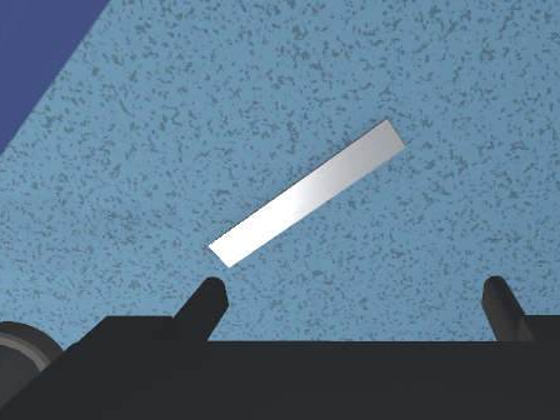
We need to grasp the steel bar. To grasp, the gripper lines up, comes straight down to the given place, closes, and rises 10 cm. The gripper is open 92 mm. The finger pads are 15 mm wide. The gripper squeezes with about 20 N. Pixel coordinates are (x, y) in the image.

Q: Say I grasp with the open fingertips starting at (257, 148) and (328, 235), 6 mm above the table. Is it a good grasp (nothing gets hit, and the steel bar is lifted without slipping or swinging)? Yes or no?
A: Yes
